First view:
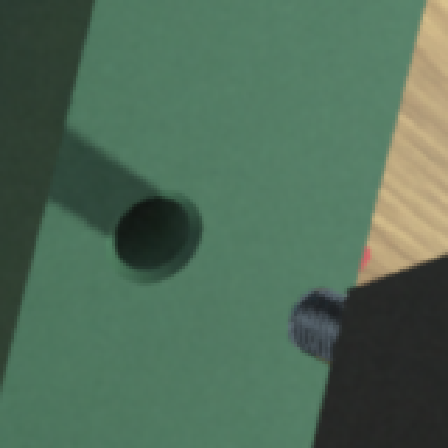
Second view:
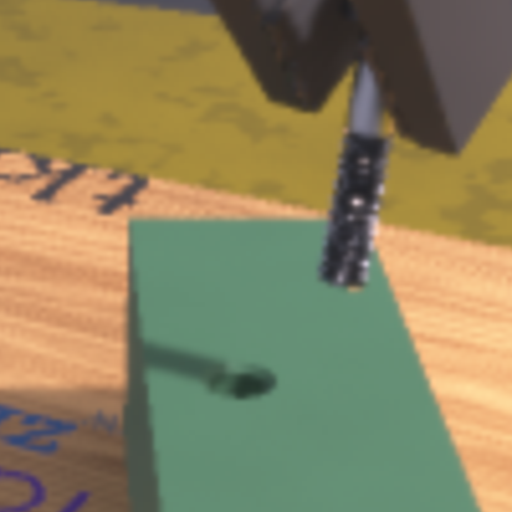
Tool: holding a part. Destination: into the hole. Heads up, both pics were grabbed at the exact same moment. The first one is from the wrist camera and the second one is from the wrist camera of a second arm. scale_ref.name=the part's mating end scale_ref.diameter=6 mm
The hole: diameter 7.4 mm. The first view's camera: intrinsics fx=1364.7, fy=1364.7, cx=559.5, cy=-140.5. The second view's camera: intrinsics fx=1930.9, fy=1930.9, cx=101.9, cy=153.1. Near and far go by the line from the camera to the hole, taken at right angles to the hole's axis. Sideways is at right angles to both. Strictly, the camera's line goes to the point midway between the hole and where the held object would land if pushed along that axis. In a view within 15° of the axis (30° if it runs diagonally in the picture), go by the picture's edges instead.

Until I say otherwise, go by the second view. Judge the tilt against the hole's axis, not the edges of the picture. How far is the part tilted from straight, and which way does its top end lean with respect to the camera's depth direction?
10 degrees, top end away from the camera

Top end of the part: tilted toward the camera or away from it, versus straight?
Away

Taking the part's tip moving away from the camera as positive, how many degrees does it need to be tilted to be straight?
10°

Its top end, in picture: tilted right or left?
right

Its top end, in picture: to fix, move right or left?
left

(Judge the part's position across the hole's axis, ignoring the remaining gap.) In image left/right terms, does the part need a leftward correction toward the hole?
Yes

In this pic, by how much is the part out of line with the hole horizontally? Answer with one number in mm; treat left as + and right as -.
-11.4 mm
